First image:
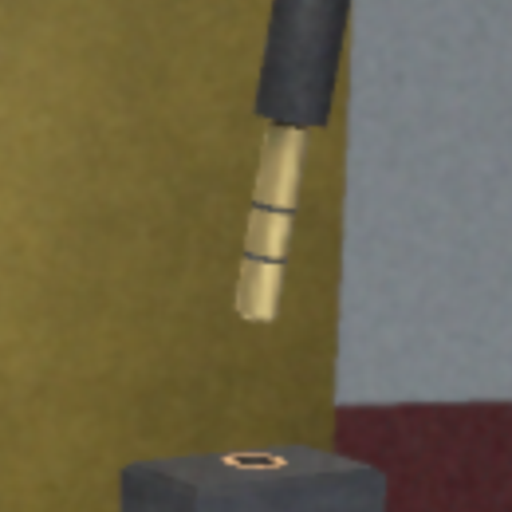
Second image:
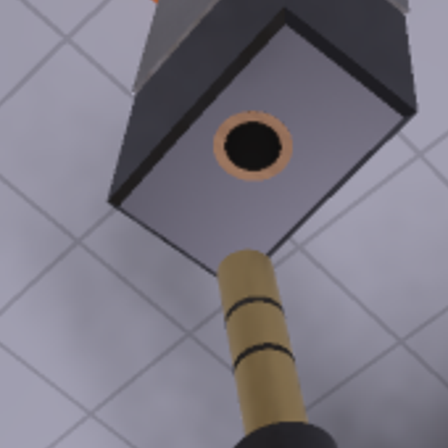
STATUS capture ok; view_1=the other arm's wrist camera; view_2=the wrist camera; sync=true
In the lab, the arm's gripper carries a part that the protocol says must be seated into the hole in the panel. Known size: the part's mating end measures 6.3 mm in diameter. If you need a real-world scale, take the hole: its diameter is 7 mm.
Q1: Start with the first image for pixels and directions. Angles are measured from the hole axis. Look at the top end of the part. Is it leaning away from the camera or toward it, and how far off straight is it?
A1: Toward the camera, 8 degrees

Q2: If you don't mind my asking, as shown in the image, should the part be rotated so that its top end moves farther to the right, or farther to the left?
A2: Its top end should move 8° farther to the left.

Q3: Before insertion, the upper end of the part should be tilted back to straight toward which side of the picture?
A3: Left

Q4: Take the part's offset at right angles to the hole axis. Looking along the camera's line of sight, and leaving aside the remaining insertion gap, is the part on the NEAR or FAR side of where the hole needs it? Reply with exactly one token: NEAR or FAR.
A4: NEAR

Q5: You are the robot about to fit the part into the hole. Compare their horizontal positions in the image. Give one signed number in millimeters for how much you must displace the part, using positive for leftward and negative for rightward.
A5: -0.9 mm

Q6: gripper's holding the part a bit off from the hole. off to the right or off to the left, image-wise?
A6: to the left

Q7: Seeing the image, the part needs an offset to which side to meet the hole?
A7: The right
